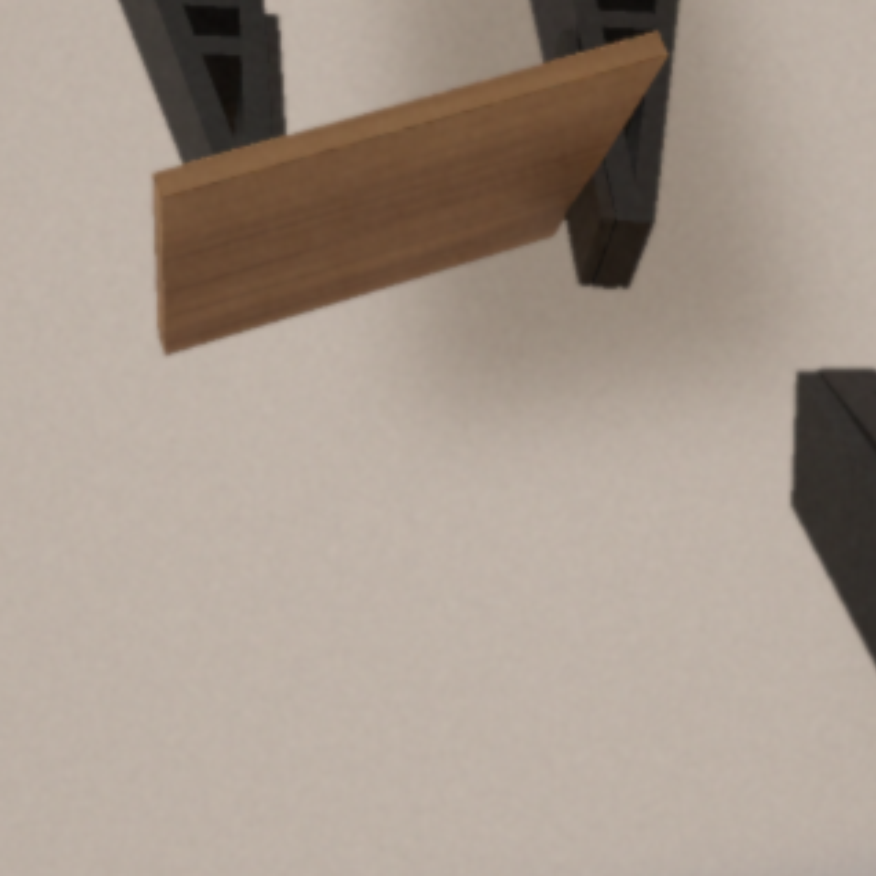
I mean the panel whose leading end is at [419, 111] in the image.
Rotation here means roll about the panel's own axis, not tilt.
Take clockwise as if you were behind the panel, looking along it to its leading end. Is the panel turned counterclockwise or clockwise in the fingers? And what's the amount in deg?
18° clockwise

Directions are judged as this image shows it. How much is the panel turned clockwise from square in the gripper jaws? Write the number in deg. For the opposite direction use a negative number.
-18

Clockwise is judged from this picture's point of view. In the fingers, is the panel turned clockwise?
No

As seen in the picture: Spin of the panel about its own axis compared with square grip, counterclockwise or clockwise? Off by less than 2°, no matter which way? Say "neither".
Counterclockwise
